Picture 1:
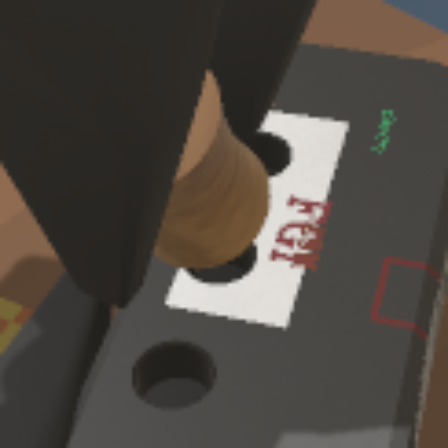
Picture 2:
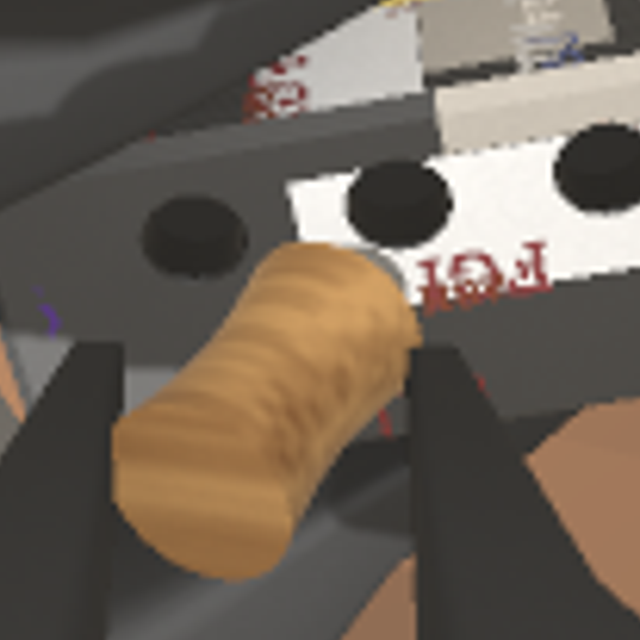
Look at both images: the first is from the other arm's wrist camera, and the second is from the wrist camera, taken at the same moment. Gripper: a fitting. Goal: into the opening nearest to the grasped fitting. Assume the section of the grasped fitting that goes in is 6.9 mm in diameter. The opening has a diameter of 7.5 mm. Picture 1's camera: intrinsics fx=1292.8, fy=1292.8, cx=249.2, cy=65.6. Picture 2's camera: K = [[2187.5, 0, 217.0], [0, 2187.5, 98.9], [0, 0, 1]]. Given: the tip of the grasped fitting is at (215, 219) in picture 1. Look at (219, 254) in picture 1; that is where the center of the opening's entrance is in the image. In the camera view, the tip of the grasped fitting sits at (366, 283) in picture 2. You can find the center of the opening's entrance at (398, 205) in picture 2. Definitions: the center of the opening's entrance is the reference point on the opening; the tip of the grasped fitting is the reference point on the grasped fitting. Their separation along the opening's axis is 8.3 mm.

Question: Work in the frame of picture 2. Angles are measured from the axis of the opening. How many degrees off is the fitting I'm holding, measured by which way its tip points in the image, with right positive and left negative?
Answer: 27°
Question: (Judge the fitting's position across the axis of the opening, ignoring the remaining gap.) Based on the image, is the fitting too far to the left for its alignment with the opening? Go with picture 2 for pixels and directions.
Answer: Yes
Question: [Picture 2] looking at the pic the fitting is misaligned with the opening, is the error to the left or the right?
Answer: to the left
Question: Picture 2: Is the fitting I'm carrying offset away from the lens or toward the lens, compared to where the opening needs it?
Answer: It's offset away from the lens.
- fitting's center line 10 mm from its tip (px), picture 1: (189, 183)
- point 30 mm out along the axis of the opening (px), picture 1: (204, 26)
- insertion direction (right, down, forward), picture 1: [0.03, 0.78, 0.63]
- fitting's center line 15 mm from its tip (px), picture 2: (272, 399)
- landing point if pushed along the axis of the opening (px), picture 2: (362, 220)
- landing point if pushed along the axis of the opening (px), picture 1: (218, 276)
